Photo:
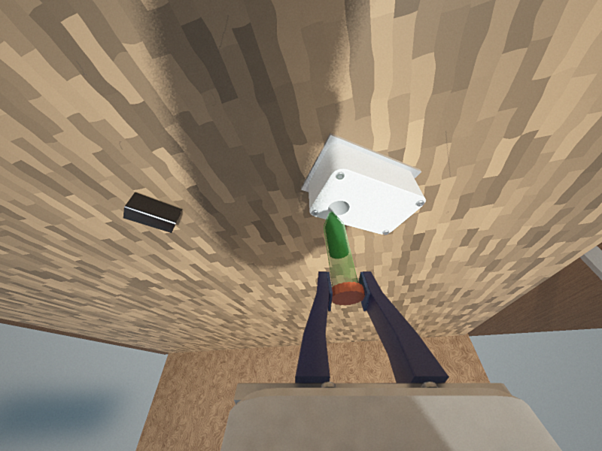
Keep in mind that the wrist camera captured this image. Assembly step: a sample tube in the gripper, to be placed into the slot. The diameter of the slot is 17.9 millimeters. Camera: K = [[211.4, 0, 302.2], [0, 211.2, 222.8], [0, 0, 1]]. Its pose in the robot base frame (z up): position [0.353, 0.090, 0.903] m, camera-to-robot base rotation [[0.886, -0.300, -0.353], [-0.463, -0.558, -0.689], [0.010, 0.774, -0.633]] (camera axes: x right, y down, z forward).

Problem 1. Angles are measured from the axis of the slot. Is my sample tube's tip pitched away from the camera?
Yes.
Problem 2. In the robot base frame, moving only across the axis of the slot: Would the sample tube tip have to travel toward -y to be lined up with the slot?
yes
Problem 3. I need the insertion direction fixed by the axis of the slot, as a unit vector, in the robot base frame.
[0.00, 0.00, -1.00]
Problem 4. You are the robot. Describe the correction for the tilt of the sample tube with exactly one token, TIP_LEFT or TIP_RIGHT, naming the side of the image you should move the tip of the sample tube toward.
TIP_RIGHT
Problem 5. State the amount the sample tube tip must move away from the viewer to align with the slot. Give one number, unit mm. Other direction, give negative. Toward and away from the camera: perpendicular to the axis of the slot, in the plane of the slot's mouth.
2
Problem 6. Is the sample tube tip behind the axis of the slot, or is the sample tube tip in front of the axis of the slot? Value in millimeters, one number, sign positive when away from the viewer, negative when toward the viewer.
-2
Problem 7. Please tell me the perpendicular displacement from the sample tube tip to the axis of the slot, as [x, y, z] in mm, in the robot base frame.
[5.8, -3.4, 0.0]
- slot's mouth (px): (338, 208)
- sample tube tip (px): (331, 213)
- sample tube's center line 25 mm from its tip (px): (335, 237)
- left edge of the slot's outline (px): (327, 210)
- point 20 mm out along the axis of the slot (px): (341, 227)
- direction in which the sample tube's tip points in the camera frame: [-0.04, -0.73, 0.69]
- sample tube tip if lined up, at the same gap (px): (339, 213)
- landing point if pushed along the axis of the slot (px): (330, 208)
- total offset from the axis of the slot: 7 mm
